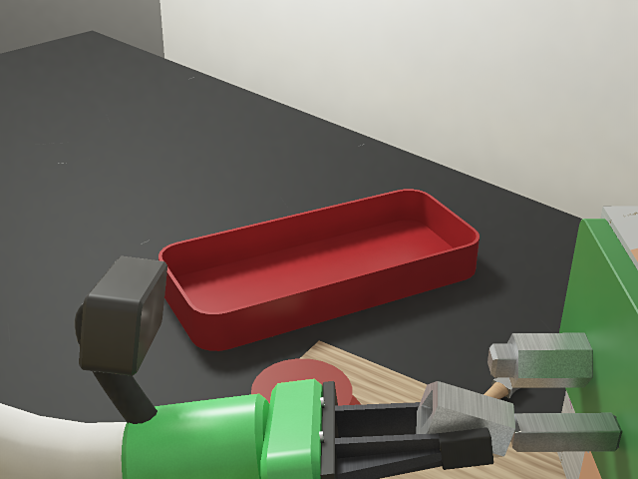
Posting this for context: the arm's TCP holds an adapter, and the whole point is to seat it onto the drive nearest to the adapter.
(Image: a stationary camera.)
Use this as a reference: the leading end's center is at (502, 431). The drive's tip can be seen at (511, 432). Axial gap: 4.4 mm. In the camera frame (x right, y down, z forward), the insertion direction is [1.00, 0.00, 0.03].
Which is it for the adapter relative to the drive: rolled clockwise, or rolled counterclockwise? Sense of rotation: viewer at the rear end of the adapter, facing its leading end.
Clockwise
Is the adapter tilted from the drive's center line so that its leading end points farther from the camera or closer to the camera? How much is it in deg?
Farther, 10 degrees
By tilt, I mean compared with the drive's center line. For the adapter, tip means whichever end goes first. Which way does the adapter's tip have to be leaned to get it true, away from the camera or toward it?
Toward
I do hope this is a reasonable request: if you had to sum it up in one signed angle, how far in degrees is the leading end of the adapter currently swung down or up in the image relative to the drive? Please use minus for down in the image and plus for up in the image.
-16°
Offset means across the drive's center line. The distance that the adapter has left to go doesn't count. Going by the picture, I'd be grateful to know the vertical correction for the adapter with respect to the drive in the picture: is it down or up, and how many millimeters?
Down, 1 mm
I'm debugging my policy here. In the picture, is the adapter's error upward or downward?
Upward
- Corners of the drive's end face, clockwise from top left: (510, 416), (515, 432), (512, 449), (507, 433)
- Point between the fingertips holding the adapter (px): (484, 427)
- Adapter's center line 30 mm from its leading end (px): (441, 413)
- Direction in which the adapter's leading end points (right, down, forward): [0.94, 0.30, 0.14]
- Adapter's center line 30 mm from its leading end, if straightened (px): (436, 431)
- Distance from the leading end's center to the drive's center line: 2 mm
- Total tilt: 19 degrees
